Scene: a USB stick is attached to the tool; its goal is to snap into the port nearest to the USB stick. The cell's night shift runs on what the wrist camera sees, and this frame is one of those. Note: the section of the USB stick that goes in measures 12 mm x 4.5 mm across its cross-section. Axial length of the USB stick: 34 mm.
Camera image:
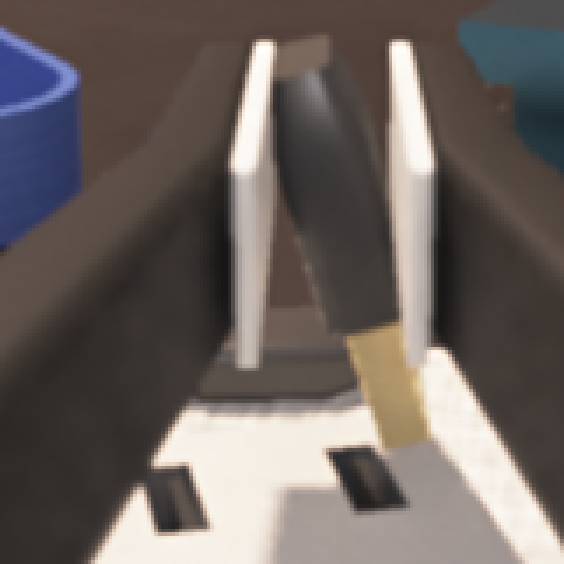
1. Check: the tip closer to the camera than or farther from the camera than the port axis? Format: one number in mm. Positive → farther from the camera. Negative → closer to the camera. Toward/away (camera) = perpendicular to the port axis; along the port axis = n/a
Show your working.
Tip at (404, 412), port at (364, 477)
Gap along the axis ≈ 3.9 mm
Pushed straight in, it lands at (403, 452)
Its miss has a component of 25.2 px farther from the camera
Scale that way ≈ 5.34 px/mm
Offset = 25.2 / 5.34 = 4.7 mm
=> 4.7

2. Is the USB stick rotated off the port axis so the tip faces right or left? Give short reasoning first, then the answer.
Tip at (404, 412)
30 mm back along its center line: (312, 101)
If it were straight, that would be at (409, 82)
The difference has a component of 96.2 px left
At about 12.27 px/mm, that's 96.2 / 12.27 = 7.8 mm
Its back end leans asin(7.8 / 30) = 15° that way, so its tip points right
=> Right

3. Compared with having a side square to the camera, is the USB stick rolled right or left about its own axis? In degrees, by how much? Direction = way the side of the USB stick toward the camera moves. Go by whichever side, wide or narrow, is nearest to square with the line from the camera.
5 deg left

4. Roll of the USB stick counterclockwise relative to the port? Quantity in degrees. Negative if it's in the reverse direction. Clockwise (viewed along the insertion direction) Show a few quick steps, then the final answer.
Across its tip, its midline runs from (379, 419) to (429, 406)
Matched to the port, that would run from (380, 421) to (428, 404)
So it's rolled about 14° clockwise
=> -14

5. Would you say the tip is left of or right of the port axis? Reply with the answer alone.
Right

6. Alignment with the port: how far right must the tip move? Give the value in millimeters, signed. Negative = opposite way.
-3.4

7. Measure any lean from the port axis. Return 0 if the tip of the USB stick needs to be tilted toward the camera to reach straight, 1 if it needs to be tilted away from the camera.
0

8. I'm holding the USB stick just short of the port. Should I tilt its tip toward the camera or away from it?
Toward the camera.

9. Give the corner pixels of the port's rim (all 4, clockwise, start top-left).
(321, 448), (373, 442), (411, 507), (355, 514)

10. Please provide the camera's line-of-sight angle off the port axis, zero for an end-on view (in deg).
61

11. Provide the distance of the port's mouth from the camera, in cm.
14.0 cm

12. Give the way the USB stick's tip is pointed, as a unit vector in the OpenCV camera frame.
[0.26, 0.91, 0.31]

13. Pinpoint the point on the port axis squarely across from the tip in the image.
(365, 436)
